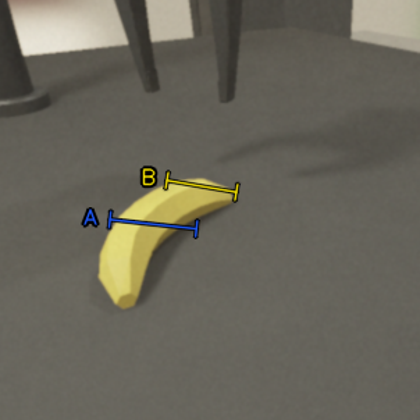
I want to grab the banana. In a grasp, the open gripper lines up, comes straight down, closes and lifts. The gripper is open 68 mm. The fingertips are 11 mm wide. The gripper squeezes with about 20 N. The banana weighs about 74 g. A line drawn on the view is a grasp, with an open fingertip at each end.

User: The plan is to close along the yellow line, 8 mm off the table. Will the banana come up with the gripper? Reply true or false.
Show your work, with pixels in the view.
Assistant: Open fingertips: (166, 180) and (236, 192)
Way in: clear.
The fingers overlap it by 7 mm from their tips.
They meet a corner or a slope.
That's too steep for friction to hold.
Answer: false
